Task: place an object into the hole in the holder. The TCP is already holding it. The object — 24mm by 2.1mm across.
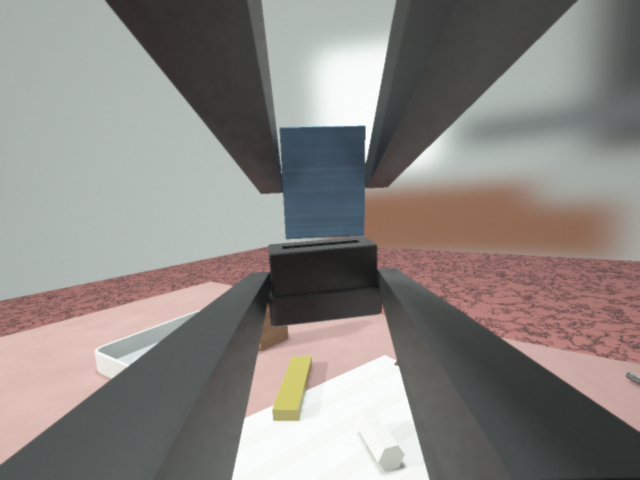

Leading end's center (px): (325, 237)
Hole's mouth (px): (321, 244)
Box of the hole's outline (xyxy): [281, 239, 360, 249]
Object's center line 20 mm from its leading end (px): (323, 170)
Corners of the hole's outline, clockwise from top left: (281, 246), (357, 239), (360, 242), (282, 249)
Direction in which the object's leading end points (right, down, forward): [0.03, 0.96, 0.28]

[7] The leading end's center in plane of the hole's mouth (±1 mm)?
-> No
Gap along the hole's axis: 4.0 mm
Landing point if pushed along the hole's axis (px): (325, 249)

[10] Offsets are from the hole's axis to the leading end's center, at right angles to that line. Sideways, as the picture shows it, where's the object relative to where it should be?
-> Too far right

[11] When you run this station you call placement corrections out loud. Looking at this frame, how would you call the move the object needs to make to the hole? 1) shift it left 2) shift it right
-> 1

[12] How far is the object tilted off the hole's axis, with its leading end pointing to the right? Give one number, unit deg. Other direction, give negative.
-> -1

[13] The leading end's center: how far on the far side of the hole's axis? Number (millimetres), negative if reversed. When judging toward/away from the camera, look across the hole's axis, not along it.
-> -6.6

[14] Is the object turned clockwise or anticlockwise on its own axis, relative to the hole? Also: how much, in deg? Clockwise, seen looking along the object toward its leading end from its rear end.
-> 5 degrees clockwise
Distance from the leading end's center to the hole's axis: 6.7 mm
